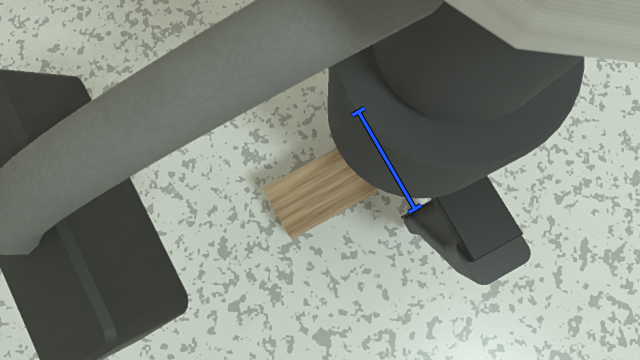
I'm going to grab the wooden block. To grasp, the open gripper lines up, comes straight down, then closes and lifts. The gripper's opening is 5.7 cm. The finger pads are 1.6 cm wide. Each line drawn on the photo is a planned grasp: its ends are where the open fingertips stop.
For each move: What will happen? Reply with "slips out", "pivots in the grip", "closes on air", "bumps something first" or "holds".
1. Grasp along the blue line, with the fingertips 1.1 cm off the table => closes on air
